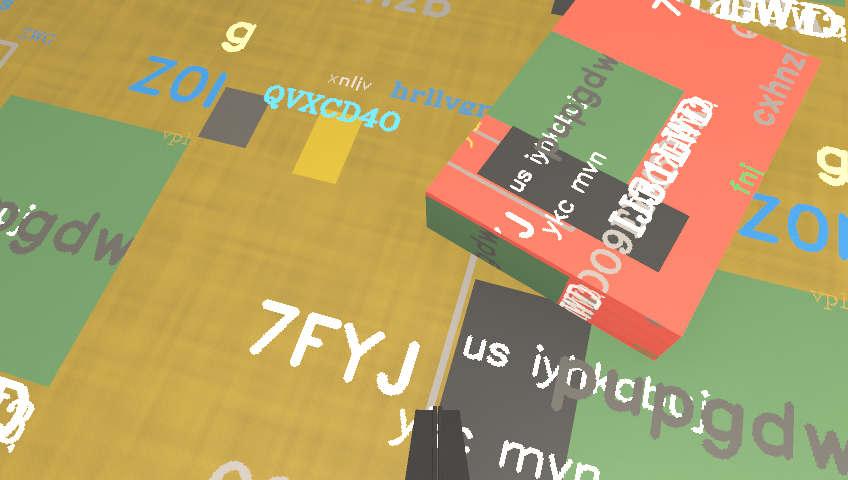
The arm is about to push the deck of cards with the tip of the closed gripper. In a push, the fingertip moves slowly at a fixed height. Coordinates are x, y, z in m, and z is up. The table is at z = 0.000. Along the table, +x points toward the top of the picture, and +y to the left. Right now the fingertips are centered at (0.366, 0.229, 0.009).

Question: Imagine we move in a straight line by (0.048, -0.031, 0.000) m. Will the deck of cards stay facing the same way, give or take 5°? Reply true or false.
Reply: true

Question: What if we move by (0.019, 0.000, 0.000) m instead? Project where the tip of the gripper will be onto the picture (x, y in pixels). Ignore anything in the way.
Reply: (436, 336)

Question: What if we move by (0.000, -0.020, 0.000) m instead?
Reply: (539, 427)
